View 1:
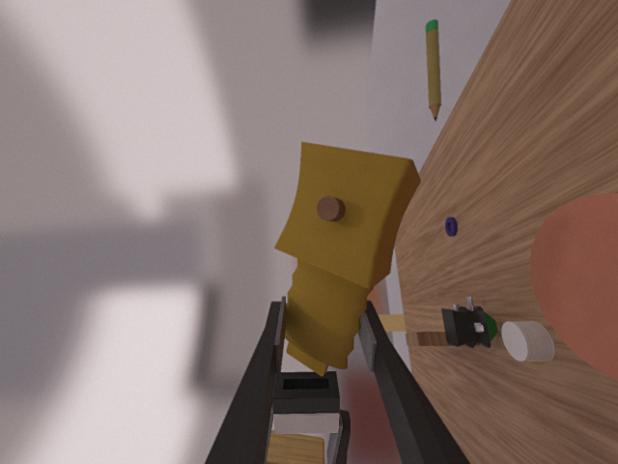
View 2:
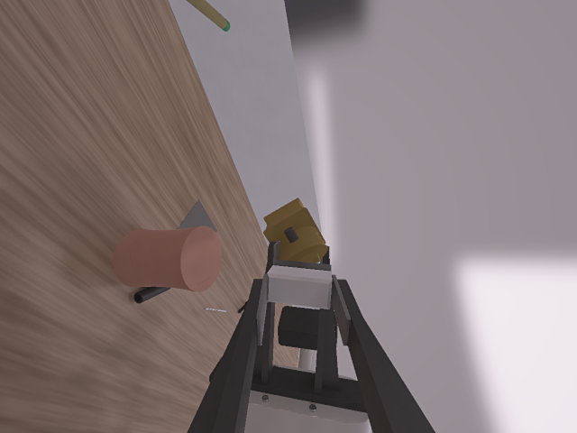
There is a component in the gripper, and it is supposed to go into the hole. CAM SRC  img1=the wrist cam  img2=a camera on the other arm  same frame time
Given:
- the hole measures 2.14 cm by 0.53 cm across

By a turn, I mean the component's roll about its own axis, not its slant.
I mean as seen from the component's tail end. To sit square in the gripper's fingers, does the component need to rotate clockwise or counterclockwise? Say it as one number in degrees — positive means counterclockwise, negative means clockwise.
31

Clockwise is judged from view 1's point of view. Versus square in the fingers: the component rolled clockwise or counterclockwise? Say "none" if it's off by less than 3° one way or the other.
clockwise

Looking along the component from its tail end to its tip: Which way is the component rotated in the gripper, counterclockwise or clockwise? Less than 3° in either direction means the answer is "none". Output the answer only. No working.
clockwise

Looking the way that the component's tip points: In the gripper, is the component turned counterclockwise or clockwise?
clockwise
